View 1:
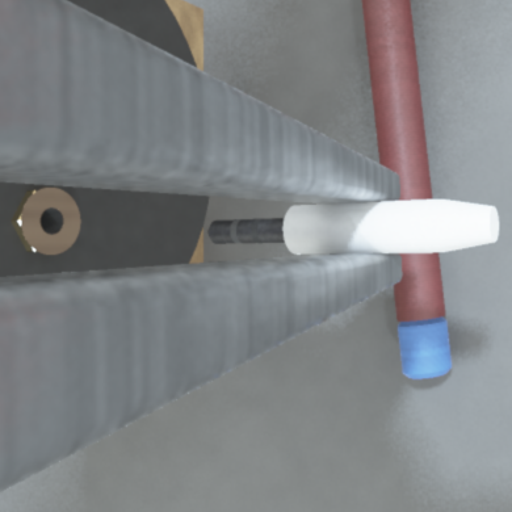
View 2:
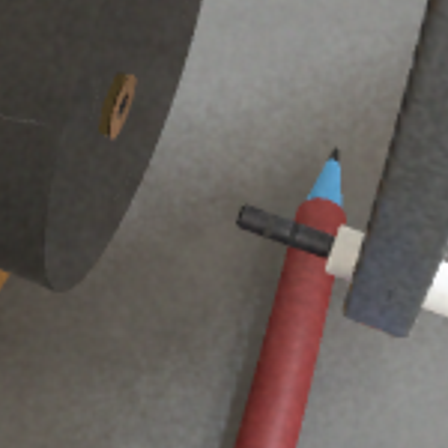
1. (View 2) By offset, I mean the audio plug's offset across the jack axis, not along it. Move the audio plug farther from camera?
No
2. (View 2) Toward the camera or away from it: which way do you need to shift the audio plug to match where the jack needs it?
Toward
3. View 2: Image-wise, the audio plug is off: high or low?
Low
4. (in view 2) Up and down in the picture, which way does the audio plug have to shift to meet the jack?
Up
